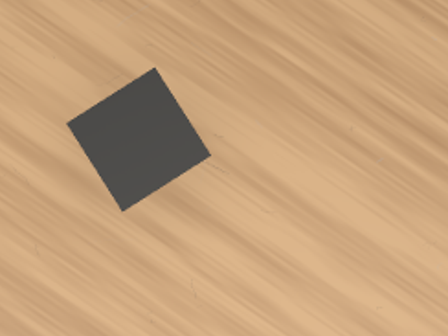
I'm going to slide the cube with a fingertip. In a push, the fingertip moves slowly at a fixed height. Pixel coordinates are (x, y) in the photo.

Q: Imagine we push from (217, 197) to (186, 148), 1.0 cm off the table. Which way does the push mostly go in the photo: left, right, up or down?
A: up

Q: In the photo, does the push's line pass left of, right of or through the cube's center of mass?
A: Right of it

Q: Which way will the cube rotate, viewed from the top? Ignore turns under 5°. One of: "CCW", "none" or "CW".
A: CCW
